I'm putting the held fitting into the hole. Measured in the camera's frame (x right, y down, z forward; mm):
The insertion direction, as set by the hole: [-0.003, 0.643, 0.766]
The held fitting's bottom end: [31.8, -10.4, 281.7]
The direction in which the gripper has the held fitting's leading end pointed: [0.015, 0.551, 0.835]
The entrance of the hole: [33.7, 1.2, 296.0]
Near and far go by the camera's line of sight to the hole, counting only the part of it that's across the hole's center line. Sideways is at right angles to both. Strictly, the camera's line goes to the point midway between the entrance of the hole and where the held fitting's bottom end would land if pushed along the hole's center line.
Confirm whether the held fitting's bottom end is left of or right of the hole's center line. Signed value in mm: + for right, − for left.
-1.8
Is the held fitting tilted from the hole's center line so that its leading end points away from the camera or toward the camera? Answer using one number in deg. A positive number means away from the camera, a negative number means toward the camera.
6.7
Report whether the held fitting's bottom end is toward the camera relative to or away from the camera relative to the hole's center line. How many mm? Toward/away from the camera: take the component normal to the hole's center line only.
Toward, 0.7 mm
